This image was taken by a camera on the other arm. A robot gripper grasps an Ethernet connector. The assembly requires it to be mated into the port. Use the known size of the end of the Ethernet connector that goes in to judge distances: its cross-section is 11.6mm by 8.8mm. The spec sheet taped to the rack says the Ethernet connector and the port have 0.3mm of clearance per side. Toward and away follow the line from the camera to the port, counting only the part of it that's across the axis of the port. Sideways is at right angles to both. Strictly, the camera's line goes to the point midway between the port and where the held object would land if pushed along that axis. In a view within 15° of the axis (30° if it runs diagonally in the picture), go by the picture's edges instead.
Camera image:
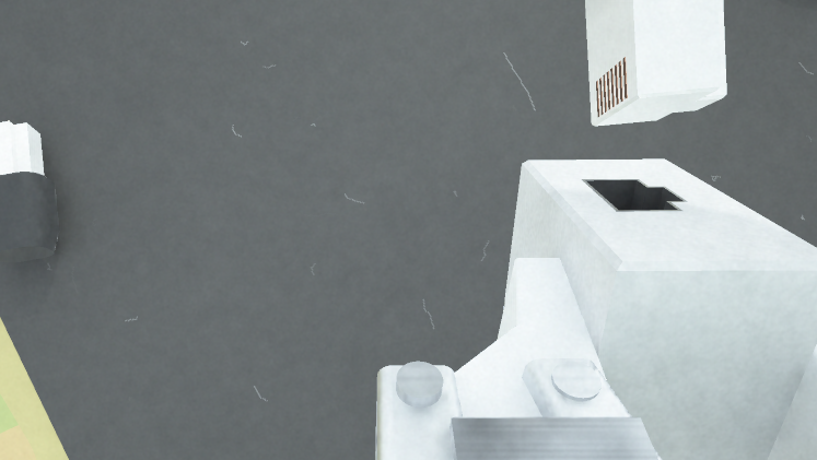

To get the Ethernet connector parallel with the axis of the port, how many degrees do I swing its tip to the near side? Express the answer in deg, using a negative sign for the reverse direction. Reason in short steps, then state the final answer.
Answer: If it were straight, the Ethernet connector would be seen about 80° from end-on
It's seen about 100° from end-on
Its back end leans 100 - 80 = 20° to the far side, so its tip points to the near side
So: -20
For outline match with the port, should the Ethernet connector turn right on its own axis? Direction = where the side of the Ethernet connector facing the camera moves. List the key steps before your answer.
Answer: Across its tip, its midline runs from (600, 115) to (699, 105)
Matched to the port, that would run from (600, 114) to (697, 106)
So it's rolled about 3° left
So: yes
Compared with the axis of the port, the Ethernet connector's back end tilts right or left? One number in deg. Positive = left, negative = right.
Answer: 14
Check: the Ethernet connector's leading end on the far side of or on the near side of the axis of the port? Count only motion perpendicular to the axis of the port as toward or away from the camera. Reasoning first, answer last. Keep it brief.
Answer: Tip at (649, 110), port at (628, 194)
Gap along the axis ≈ 14.4 mm
Pushed straight in, it lands at (617, 253)
Its miss has a component of 59.2 px to the near side
Scale that way ≈ 2.86 px/mm
Offset = 59.2 / 2.86 = 20.7 mm
So: near side
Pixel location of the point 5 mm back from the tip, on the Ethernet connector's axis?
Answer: (646, 55)
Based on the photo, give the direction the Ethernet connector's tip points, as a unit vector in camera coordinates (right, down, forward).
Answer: [0.08, 1.00, 0.06]
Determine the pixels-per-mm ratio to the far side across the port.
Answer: 2.3
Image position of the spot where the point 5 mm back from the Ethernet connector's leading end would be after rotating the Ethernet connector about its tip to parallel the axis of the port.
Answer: (662, 52)
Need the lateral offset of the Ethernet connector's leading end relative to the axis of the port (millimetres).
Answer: 20.7 mm
